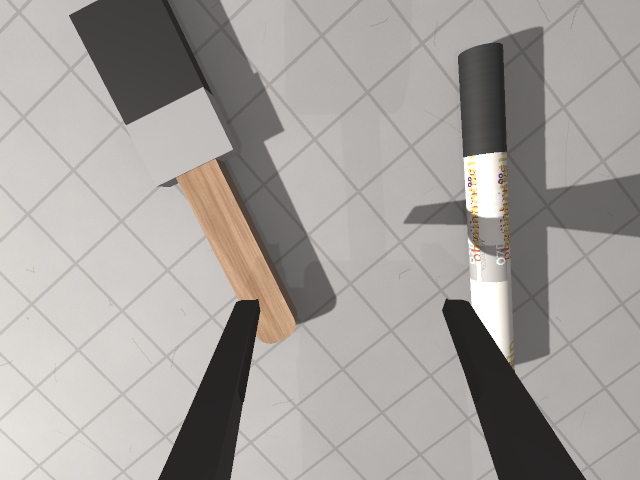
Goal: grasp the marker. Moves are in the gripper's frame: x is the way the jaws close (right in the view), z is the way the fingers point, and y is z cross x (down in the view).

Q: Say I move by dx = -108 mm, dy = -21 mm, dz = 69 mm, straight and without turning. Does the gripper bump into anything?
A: Yes.

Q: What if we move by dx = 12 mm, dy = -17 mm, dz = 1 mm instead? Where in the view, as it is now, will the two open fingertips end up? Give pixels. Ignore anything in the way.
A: (293, 265) and (495, 265)

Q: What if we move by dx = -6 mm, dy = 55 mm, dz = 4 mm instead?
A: (261, 381) and (400, 381)

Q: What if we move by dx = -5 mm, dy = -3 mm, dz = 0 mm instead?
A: (242, 299) and (429, 298)

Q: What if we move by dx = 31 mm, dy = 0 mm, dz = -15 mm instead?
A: (353, 342) and (559, 342)

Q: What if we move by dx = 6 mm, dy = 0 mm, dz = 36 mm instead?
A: (286, 238) and (434, 238)

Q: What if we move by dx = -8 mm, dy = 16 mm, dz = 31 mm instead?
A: (254, 276) and (396, 276)

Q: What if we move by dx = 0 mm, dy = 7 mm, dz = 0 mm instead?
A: (261, 318) and (439, 318)
